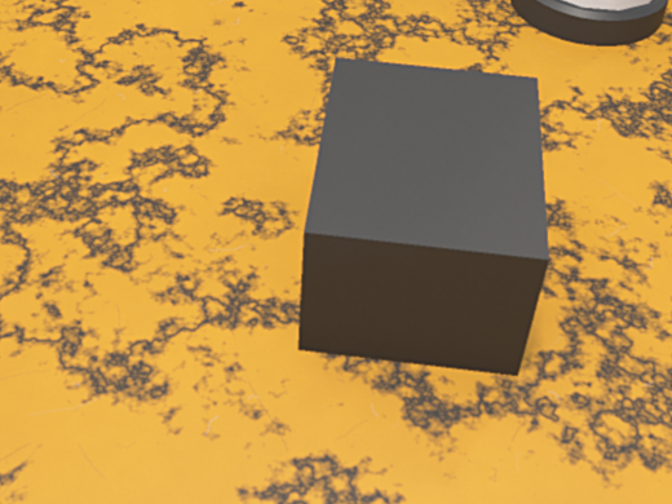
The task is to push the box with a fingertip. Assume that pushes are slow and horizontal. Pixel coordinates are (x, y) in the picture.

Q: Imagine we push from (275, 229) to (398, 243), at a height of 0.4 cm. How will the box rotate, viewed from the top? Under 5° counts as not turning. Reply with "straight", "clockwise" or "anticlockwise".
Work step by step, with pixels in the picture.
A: In the picture, it goes mostly right.
The center of mass is at (422, 208). Projected to the push's height, it's at (415, 256).
The push's line passes above the center of mass.
Pushing right, above the center of mass, turns it clockwise.
Answer: clockwise
